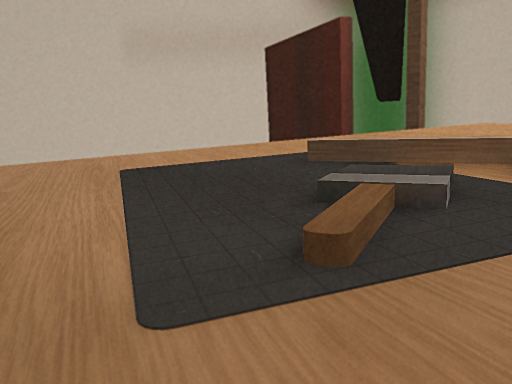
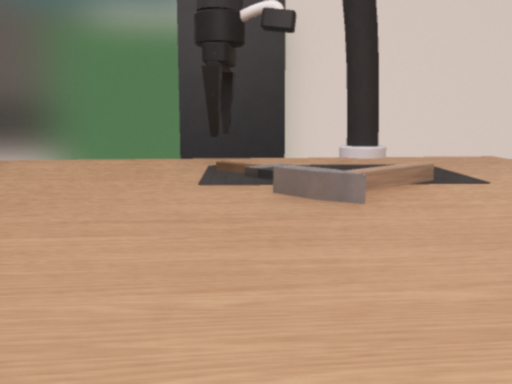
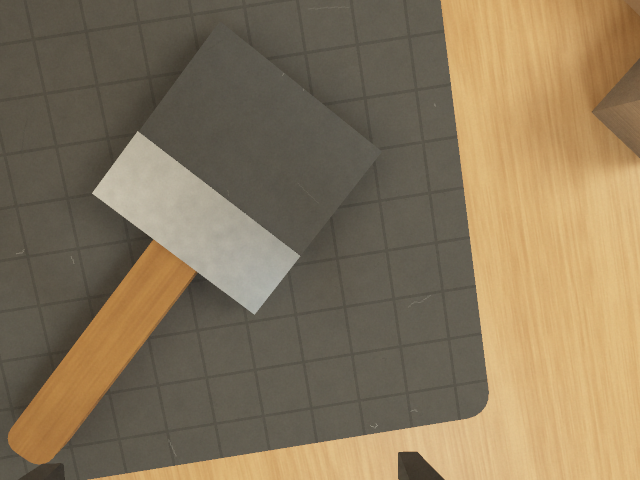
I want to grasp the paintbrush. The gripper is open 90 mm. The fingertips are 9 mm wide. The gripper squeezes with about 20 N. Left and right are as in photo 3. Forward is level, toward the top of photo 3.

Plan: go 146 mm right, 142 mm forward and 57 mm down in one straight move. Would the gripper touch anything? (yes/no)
yes
